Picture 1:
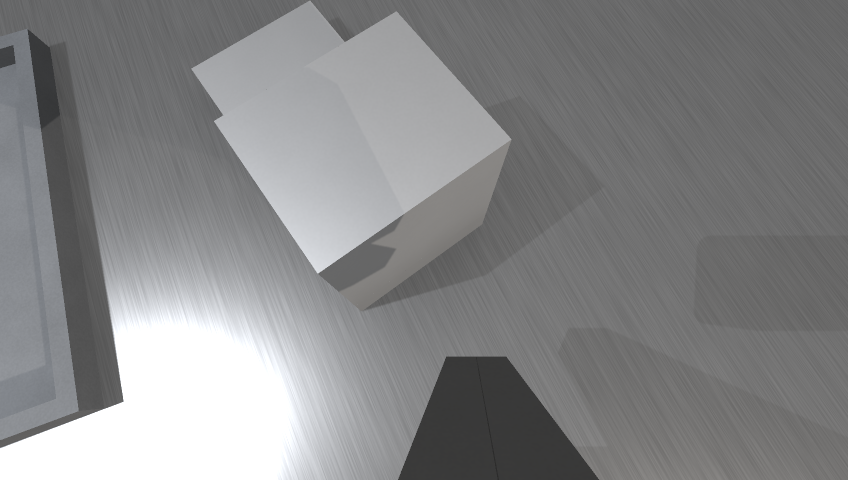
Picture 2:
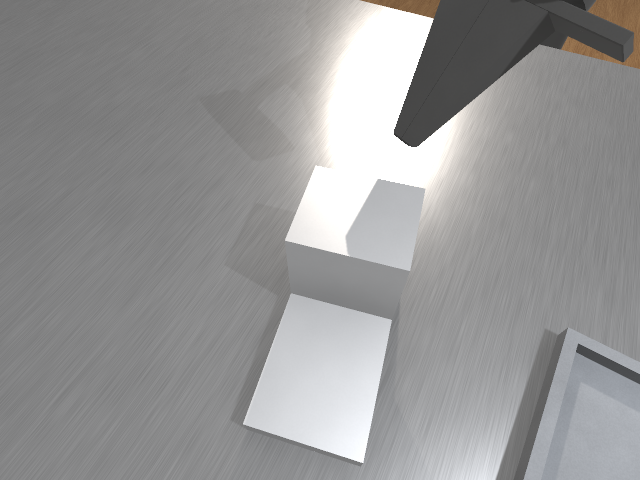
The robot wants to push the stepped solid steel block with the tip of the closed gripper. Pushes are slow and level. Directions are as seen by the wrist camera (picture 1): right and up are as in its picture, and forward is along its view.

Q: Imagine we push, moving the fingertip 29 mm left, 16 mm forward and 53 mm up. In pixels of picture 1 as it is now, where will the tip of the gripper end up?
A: (359, 152)

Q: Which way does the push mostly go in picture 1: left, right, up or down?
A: up

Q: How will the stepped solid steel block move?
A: It slides along with almost no turn.

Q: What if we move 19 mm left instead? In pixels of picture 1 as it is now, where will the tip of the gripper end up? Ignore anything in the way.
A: (390, 370)

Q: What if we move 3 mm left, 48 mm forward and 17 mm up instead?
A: (448, 276)

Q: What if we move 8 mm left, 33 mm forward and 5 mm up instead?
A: (434, 320)
